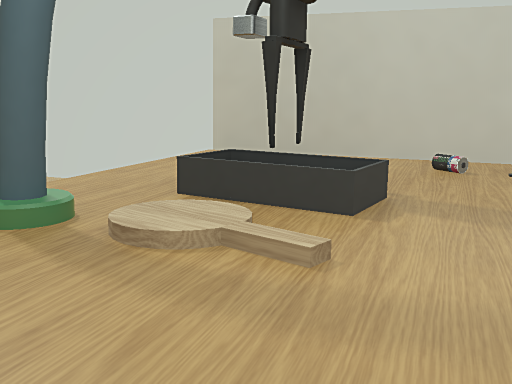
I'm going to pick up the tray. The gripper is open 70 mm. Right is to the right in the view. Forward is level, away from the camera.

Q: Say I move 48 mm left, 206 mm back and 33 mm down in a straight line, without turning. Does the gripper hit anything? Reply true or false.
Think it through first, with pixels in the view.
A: Path of the gripper's tip: (285, 145) to (241, 205)
Height above the table: 53 mm to 20 mm
After 66 mm, a finger hits the tray at (257, 162).
Answer: true
